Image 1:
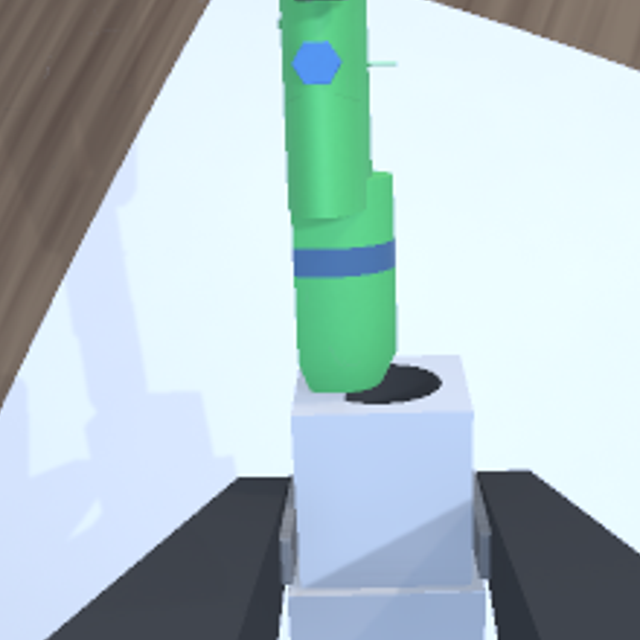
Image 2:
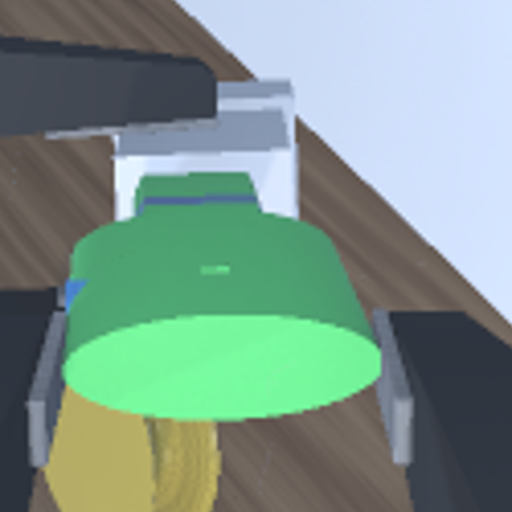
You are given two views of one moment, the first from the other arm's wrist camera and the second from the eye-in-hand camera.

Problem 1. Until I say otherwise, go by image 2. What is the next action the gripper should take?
Tilt the held fitting's back end 3° left, pivoting on its tip. Move the held fitting 1.5 mm right and 4.8 mm farther from the camera. Then push it straight in.
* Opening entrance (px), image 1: (381, 383)
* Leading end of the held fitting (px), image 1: (338, 380)
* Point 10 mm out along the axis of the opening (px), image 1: (378, 300)
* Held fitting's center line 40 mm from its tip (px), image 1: (324, 30)
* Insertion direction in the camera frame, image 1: [0.03, 0.93, 0.37]
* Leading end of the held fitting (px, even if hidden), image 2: (193, 198)
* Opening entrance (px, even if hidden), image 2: (206, 238)
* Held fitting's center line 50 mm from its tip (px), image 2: (222, 355)
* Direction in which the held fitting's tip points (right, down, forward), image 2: [-0.02, -0.29, 0.96]
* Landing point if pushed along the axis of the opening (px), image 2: (194, 196)
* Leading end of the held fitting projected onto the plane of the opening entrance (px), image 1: (338, 387)

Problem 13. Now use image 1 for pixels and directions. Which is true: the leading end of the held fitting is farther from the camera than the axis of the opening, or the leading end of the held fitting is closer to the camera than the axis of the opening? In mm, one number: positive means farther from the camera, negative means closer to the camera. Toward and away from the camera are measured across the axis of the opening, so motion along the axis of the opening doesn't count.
-1.0
